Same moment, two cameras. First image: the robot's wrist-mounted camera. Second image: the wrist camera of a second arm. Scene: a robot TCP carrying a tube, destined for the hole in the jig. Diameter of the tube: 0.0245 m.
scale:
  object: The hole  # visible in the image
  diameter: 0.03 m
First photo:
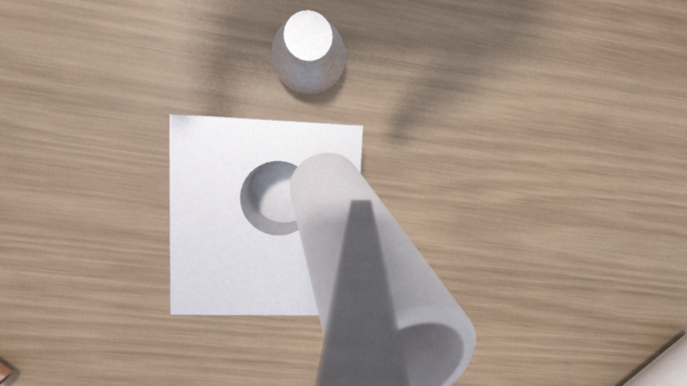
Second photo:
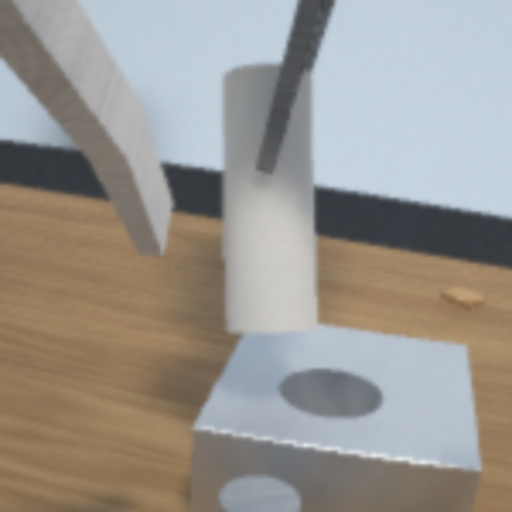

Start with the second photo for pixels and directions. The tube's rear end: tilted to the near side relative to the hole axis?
no
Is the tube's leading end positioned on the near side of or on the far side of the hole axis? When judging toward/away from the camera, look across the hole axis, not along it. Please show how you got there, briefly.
Tip at (272, 329), hole at (331, 392)
Gap along the axis ≈ 19.9 mm
Pushed straight in, it lands at (266, 394)
Its miss has a component of 9.6 px to the near side
Scale that way ≈ 1.65 px/mm
Offset = 9.6 / 1.65 = 5.8 mm
Final answer: near side
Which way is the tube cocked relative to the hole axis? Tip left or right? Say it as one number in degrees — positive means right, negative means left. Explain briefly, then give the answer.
Tip at (272, 329)
50 mm back along its center line: (267, 144)
If it were straight, that would be at (290, 145)
The difference has a component of 26.8 px left
At about 3.83 px/mm, that's 26.8 / 3.83 = 7.0 mm
Its rear end leans asin(7.0 / 50) = 8° that way, so its tip points right
Final answer: 8
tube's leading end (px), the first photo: (325, 186)
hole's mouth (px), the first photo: (278, 198)
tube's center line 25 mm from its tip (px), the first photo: (343, 224)
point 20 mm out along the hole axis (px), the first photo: (272, 206)
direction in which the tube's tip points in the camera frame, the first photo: [-0.24, -0.43, 0.87]
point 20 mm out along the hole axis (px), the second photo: (339, 328)
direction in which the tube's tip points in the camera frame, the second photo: [0.03, 1.00, -0.02]
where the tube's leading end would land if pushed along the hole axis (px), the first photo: (323, 181)
